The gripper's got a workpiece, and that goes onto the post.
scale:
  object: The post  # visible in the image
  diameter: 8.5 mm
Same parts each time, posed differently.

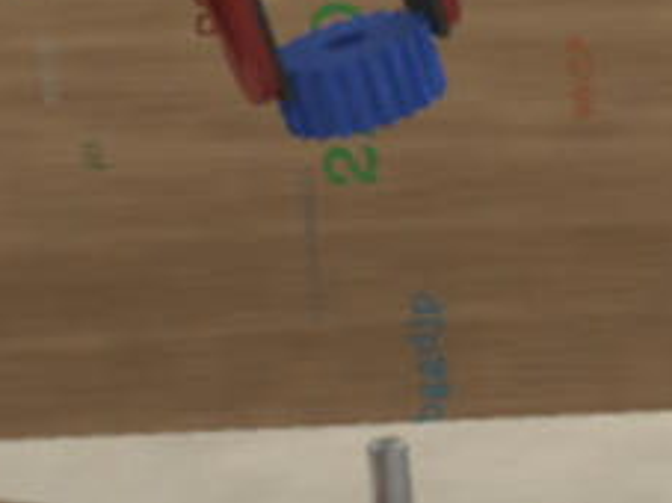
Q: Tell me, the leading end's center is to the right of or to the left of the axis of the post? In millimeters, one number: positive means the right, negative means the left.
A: +2
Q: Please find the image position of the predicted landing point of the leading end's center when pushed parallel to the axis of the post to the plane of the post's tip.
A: [398, 451]

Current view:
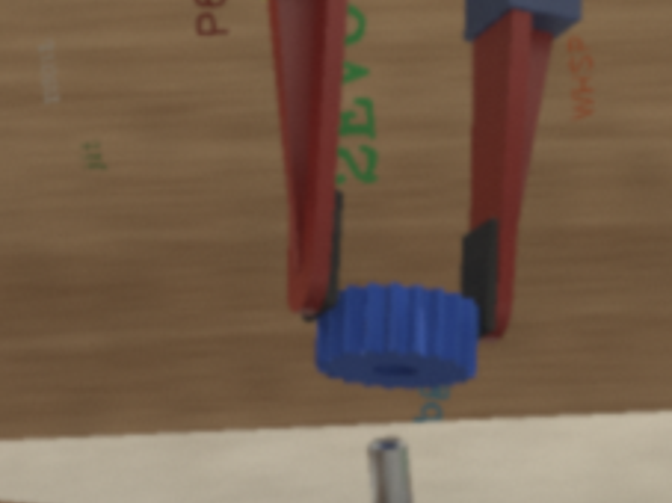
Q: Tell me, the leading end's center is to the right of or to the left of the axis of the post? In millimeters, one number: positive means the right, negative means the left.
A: +3
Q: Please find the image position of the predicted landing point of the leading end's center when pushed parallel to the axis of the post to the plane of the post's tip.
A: [402, 446]

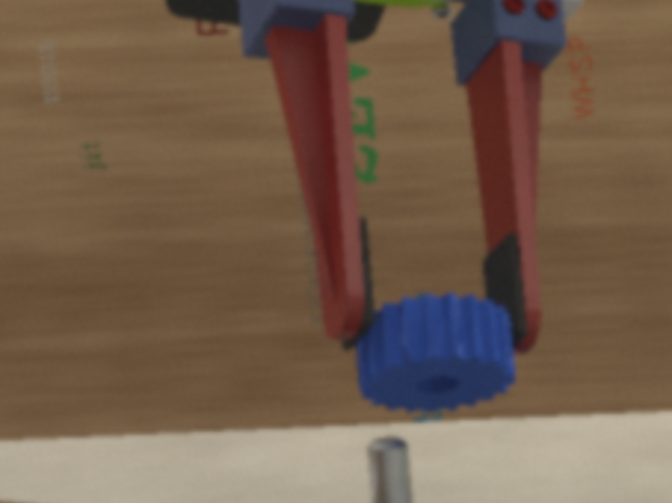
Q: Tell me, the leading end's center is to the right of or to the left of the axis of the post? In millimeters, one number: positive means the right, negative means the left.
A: +12
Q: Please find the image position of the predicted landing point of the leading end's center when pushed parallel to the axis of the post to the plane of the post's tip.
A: [442, 432]

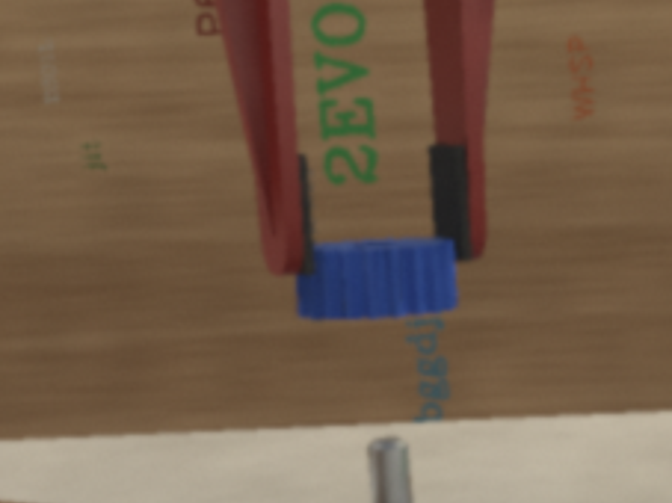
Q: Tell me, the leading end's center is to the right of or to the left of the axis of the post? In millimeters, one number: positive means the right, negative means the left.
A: +1
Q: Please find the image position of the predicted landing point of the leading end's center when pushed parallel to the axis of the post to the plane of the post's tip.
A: [389, 438]

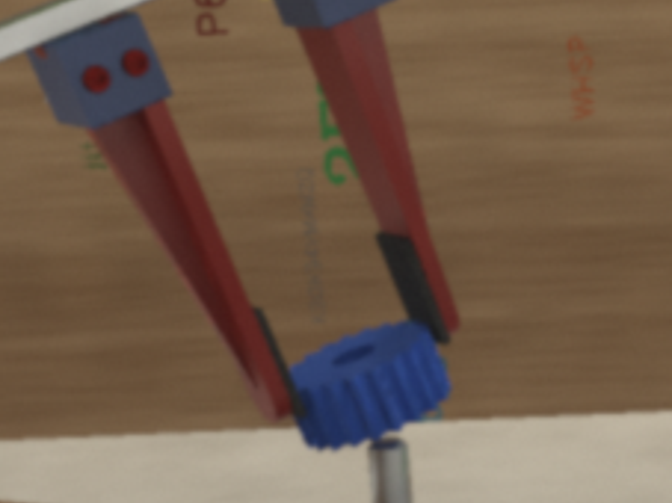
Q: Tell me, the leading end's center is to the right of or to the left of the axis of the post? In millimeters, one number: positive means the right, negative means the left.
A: -1
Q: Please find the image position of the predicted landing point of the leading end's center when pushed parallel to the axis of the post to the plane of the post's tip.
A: [380, 438]

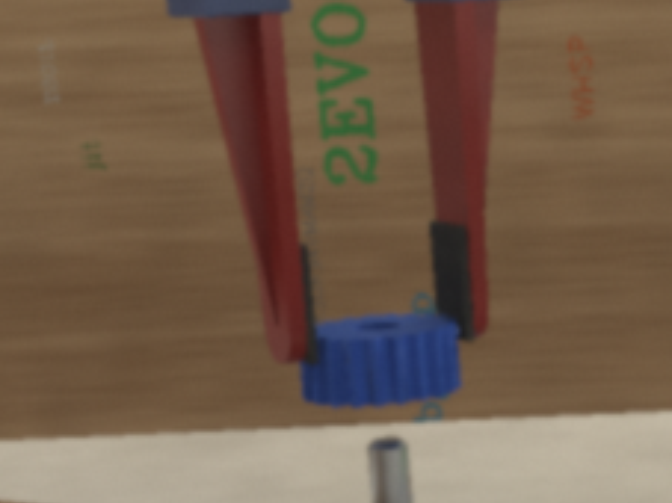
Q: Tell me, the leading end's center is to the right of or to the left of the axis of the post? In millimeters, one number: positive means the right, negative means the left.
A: 0
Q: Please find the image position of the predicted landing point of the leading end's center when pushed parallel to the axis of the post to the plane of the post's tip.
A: [386, 439]

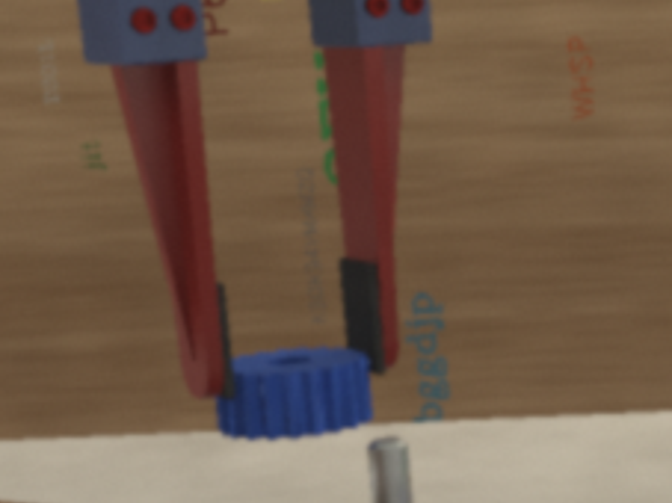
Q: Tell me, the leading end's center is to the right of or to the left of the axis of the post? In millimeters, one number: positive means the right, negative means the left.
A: -18
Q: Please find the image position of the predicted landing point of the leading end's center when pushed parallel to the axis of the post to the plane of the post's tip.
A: [297, 430]

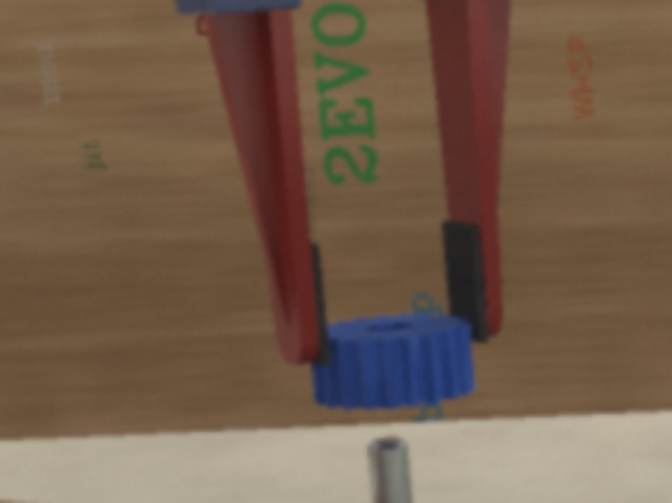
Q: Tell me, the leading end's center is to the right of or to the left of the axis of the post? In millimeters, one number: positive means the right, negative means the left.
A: +2
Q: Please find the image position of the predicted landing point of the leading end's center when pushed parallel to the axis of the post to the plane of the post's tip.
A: [399, 445]
